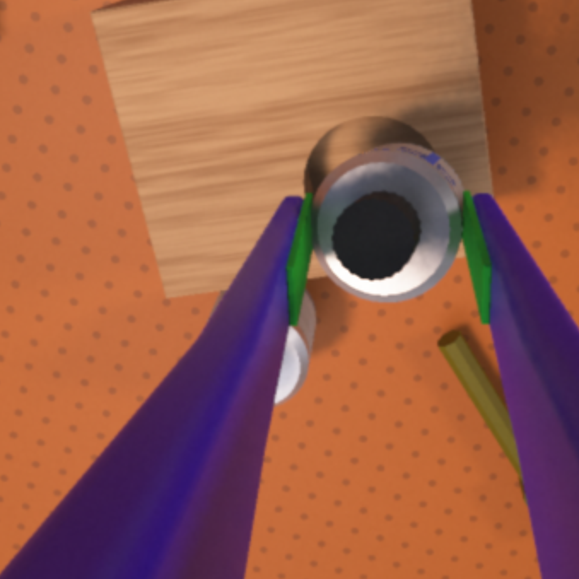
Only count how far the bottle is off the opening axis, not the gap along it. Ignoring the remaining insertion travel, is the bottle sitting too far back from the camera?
Yes.
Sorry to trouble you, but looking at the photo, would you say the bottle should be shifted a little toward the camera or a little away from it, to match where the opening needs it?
toward
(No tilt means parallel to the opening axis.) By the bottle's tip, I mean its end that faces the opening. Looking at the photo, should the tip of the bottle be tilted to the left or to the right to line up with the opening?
To the left.
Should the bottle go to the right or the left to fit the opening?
It should go to the left.
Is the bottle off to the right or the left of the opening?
It's off to the right.
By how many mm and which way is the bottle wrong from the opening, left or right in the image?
6.0 mm right
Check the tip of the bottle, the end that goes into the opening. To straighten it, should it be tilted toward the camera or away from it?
Toward the camera
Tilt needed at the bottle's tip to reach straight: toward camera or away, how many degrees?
Toward, 12°
